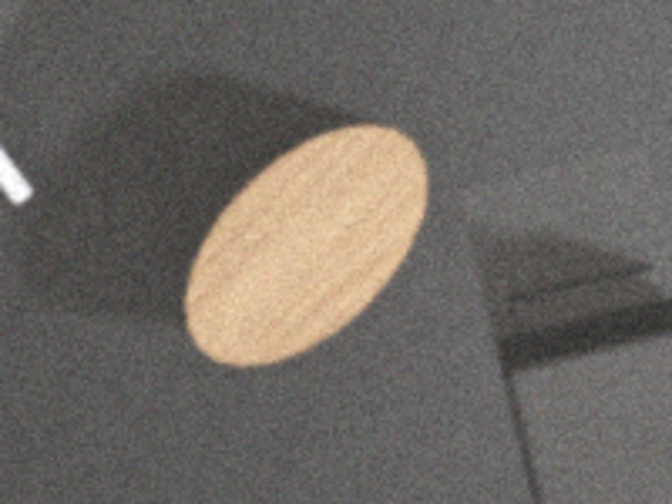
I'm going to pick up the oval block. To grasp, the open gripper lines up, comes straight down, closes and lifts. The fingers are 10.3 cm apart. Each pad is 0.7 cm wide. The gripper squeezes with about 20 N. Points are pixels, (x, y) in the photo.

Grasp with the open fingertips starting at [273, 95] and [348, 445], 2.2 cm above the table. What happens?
It's held firmly, and lifts cleanly.
